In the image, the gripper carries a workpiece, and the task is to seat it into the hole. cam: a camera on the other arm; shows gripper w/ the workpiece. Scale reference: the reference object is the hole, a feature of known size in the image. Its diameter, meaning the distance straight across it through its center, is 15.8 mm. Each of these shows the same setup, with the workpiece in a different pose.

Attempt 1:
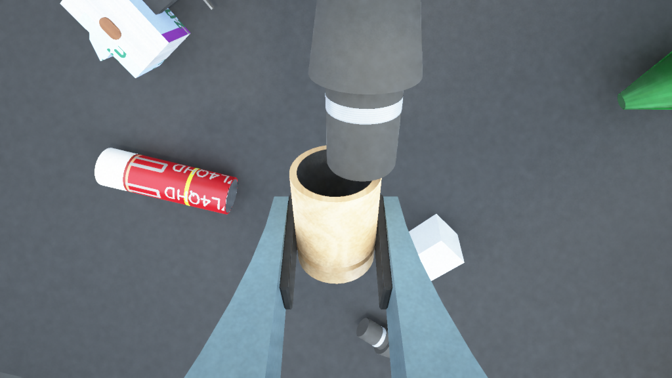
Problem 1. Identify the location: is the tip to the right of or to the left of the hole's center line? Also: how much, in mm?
5.1 mm right

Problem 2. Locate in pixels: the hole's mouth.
(335, 170)

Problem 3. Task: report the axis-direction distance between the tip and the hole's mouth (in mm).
1.1

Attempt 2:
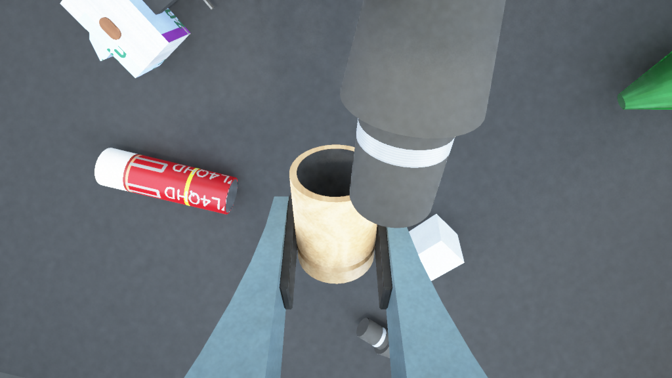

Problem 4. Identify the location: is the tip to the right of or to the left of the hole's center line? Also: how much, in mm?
10.2 mm right

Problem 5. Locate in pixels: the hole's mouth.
(335, 170)

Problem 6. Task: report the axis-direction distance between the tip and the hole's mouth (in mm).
4.4
